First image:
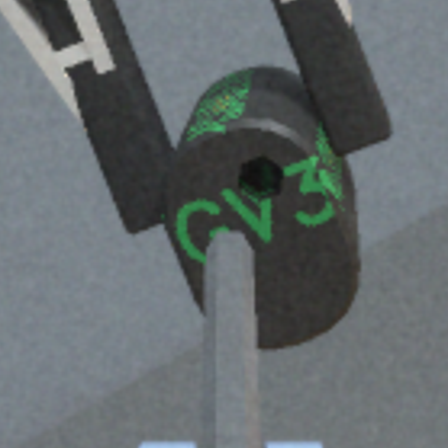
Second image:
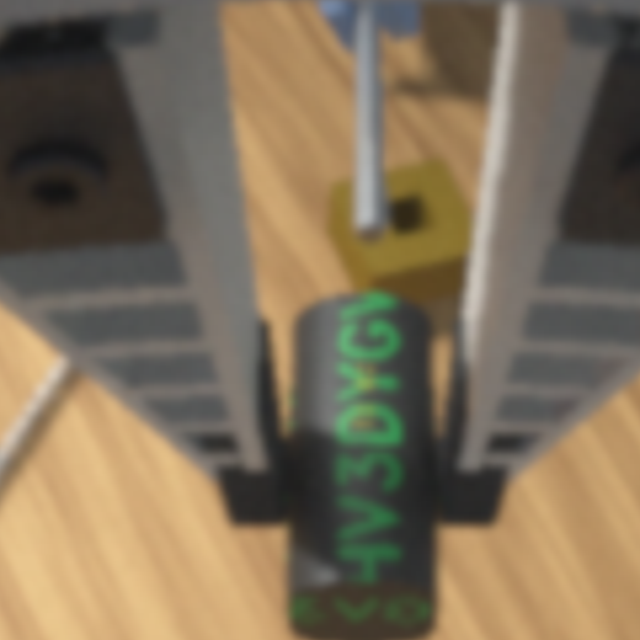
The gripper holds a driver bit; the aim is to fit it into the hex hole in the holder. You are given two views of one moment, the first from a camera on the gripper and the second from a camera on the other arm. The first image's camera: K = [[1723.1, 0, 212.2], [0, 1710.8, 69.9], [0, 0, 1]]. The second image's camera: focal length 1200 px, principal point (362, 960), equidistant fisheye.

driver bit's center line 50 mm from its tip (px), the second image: (367, 17)
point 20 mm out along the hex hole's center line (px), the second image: (344, 188)

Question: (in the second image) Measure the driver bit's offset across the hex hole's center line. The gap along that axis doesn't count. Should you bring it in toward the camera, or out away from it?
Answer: In toward the camera

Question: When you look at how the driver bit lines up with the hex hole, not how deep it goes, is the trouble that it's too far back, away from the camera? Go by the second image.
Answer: Yes
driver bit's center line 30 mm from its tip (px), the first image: (230, 415)
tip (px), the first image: (229, 249)

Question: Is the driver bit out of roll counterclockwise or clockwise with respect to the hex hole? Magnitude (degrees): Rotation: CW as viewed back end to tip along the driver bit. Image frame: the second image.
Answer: clockwise, 22°

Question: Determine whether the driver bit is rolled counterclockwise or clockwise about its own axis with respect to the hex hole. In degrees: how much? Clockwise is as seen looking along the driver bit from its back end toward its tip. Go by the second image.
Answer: clockwise, 22°
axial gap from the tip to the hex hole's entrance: 14 mm
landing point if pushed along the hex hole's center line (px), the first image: (237, 211)

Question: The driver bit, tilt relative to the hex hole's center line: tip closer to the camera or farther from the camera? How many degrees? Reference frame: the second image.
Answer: closer, 9°
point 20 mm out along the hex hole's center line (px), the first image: (251, 229)
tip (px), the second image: (370, 234)
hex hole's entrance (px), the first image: (260, 178)
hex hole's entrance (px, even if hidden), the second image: (343, 318)
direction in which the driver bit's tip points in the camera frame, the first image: [0.01, -0.28, 0.96]
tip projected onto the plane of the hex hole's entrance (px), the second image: (370, 328)

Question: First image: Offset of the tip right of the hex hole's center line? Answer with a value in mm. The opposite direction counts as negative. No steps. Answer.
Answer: -2

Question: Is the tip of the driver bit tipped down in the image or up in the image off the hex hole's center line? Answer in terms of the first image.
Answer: up
